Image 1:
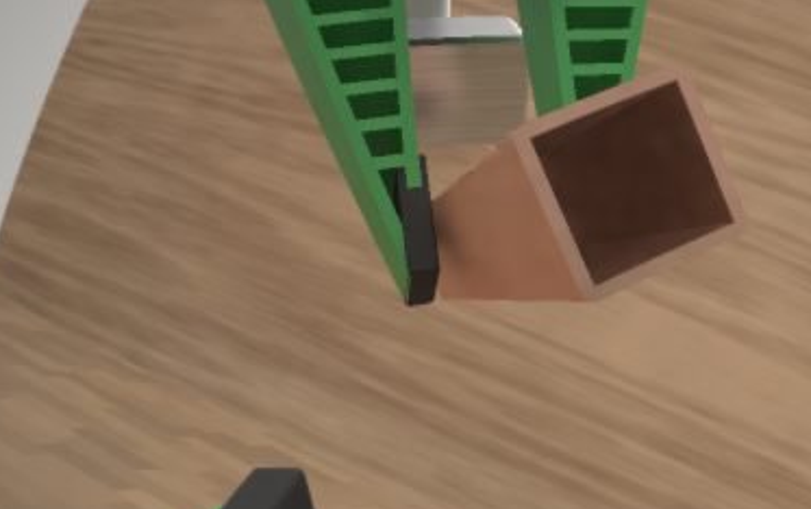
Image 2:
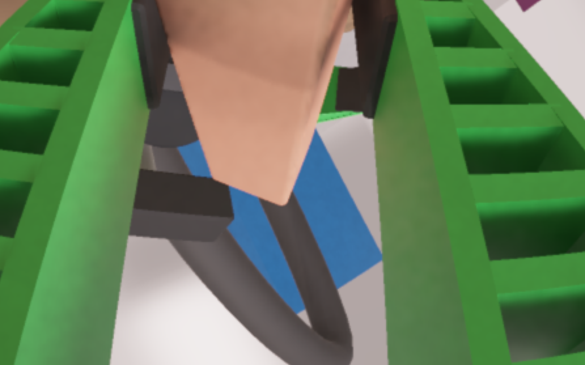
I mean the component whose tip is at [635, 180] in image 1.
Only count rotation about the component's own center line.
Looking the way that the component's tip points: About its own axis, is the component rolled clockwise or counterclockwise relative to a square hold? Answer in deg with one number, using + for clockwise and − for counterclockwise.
19

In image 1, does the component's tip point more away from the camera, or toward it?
Toward

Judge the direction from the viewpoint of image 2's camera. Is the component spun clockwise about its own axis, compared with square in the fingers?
Yes
